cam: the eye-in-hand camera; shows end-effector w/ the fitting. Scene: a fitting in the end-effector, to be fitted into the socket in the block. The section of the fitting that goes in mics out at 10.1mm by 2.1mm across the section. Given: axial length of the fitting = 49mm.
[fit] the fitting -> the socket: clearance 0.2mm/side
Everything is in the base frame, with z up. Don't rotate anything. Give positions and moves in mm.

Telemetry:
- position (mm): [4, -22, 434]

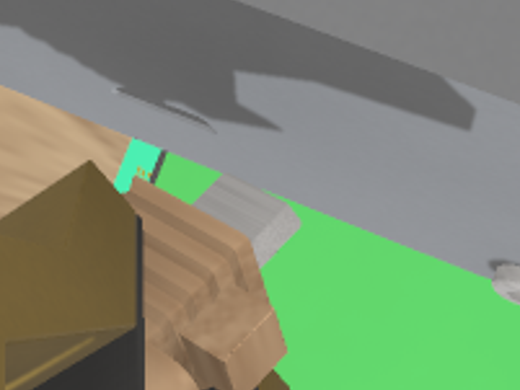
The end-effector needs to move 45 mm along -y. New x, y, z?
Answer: [4, -67, 434]
